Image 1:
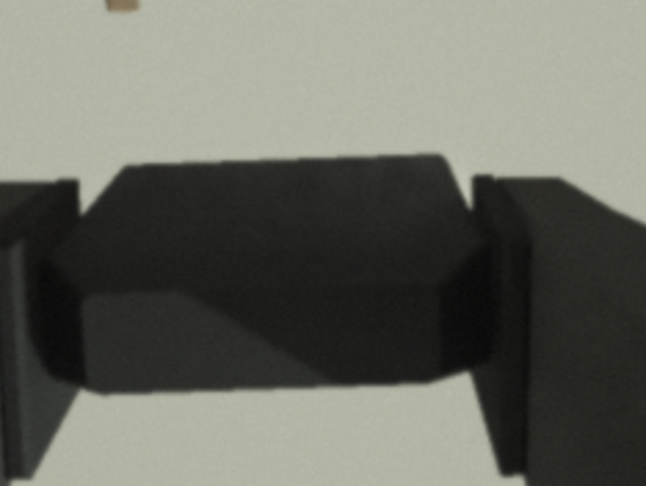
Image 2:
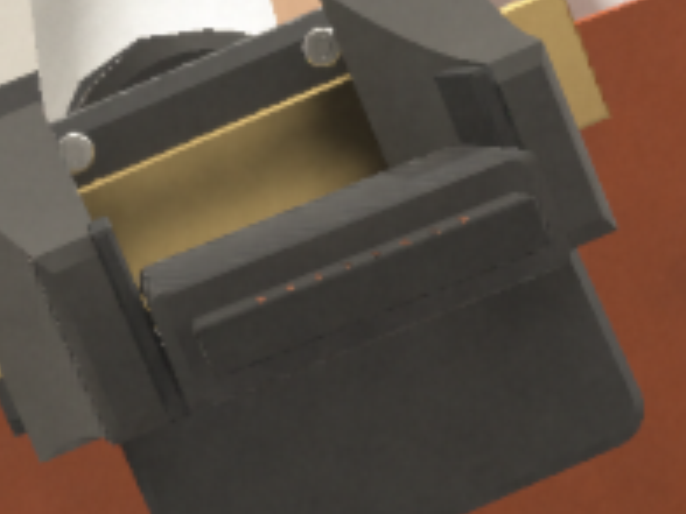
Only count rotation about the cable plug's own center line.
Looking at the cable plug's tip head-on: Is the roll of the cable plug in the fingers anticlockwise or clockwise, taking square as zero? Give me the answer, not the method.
Clockwise

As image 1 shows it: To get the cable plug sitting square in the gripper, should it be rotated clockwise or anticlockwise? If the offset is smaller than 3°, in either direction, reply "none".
none

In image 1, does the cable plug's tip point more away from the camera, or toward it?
Away

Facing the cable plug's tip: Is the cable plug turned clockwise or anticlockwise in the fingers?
Clockwise

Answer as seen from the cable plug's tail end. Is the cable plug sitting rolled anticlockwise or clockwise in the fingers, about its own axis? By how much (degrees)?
Anticlockwise, 2°
